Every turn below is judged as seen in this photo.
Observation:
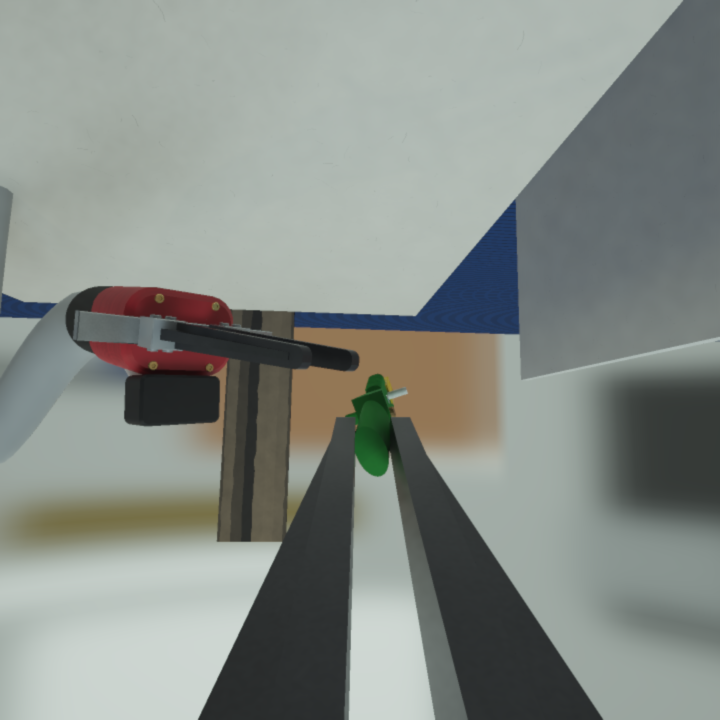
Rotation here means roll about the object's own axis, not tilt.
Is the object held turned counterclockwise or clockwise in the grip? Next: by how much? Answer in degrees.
Counterclockwise, 20.1°
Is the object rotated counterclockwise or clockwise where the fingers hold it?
Counterclockwise
